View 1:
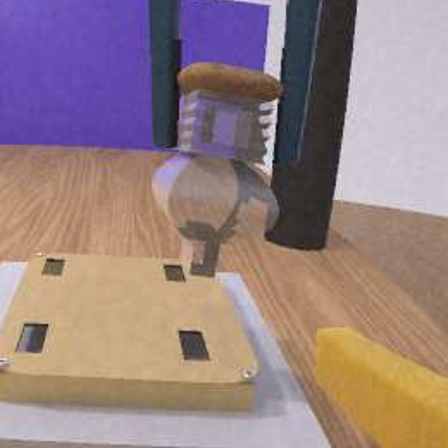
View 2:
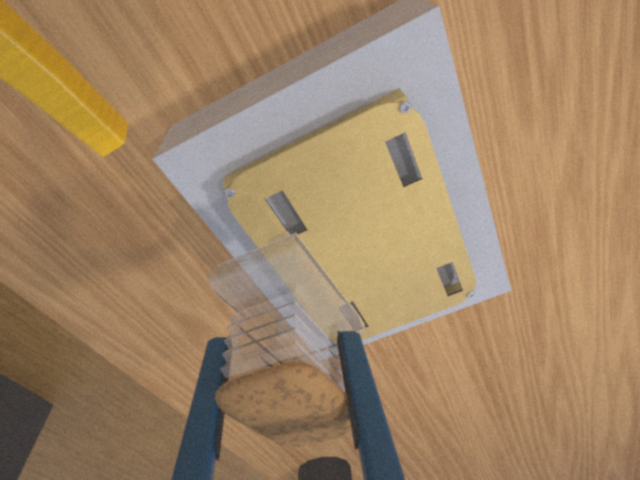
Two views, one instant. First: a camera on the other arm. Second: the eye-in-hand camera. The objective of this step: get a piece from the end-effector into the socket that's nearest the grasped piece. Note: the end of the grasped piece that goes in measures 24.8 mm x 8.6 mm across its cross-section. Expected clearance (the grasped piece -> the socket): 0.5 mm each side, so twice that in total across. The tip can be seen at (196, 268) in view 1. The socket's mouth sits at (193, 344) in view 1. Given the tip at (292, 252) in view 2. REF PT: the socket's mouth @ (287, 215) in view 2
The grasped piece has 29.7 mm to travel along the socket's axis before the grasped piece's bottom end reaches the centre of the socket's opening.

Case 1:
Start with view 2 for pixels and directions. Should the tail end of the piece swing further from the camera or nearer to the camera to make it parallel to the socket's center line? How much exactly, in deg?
Nearer, 7°
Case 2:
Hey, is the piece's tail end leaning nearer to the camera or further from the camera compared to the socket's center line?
Further
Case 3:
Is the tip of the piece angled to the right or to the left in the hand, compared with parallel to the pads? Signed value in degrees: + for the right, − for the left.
+1
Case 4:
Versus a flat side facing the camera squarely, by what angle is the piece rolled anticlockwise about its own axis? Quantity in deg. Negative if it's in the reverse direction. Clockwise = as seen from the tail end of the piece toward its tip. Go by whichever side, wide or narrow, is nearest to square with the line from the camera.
+28
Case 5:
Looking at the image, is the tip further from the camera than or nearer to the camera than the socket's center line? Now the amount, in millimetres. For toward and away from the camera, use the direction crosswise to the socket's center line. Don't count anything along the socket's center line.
Nearer, 1 mm
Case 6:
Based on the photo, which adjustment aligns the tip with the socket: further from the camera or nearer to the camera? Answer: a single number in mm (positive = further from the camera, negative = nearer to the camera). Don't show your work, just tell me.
+1
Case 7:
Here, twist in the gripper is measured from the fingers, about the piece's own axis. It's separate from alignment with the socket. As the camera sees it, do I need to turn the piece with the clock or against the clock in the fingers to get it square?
with
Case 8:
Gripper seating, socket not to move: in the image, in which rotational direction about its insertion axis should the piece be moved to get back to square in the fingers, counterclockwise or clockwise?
Clockwise
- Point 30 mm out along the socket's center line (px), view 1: (202, 268)
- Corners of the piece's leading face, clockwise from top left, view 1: (180, 260), (201, 263), (213, 278), (189, 274)
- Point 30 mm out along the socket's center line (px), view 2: (288, 254)
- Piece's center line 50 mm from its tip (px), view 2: (294, 361)
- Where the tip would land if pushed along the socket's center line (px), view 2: (291, 213)
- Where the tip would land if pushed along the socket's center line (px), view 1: (187, 344)
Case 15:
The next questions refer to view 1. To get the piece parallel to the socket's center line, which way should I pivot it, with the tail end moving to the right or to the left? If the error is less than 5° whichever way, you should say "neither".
neither
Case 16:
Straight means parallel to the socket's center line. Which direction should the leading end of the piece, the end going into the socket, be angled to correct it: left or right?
right
